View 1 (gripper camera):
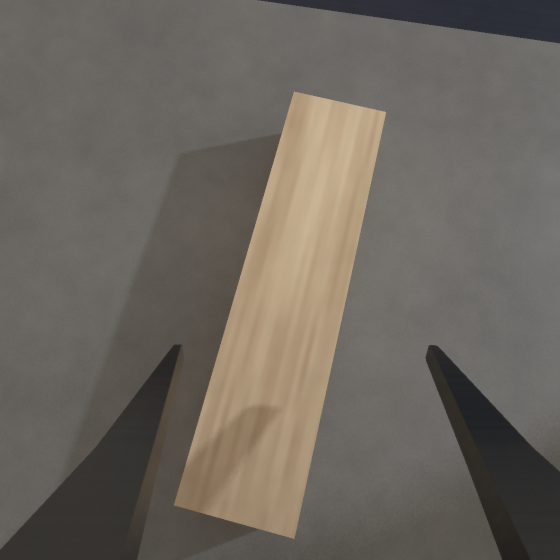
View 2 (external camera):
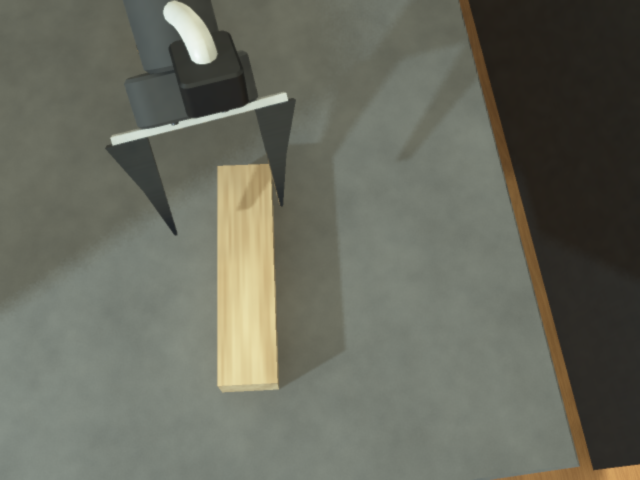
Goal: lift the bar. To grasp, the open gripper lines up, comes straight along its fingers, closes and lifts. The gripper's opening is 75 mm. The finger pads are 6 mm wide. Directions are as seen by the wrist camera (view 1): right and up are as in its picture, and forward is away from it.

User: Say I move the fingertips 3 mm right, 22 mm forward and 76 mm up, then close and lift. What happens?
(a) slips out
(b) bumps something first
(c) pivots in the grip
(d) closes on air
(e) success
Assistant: d

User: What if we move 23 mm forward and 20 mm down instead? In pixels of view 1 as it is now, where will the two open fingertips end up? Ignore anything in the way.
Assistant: (197, 395) and (405, 395)

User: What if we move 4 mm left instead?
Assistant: (170, 350) and (414, 351)
